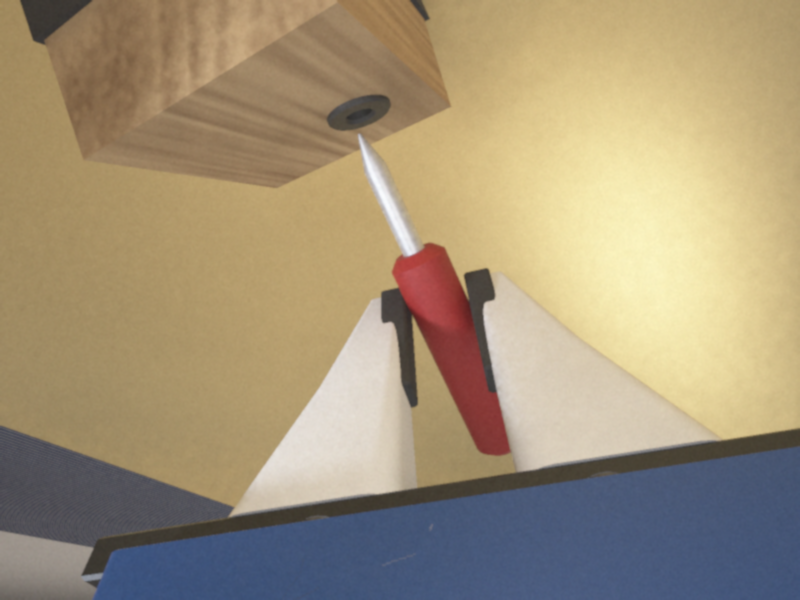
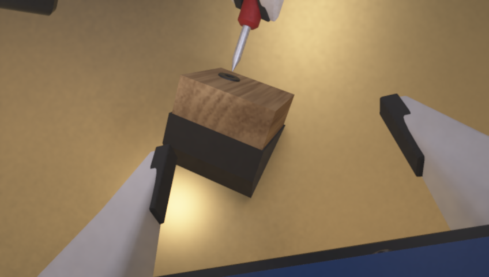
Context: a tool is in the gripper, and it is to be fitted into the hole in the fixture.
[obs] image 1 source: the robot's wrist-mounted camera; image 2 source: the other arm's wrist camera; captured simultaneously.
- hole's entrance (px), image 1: (360, 116)
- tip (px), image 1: (359, 134)
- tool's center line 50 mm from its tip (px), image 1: (459, 348)
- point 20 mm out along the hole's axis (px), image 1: (390, 213)
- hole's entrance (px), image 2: (229, 76)
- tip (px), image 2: (232, 71)
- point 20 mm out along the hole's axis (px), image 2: (239, 41)
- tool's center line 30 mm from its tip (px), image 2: (249, 19)
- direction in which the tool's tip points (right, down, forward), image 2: [-0.32, 0.94, 0.09]
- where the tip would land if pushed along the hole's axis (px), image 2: (230, 76)
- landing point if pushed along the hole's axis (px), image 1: (354, 118)
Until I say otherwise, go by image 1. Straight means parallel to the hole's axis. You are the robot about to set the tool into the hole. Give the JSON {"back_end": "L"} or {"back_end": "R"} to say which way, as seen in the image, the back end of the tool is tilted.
{"back_end": "R"}
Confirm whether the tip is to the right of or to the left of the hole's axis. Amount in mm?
left, 1.2 mm
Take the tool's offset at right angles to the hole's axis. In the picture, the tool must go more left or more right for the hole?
More right
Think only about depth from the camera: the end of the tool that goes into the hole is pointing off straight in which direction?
Toward the camera
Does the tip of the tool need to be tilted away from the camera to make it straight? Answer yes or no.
yes
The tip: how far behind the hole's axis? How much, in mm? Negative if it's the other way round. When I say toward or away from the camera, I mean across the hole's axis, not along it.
-0.3
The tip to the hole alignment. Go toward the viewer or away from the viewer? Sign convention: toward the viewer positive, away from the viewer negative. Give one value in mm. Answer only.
-0.3
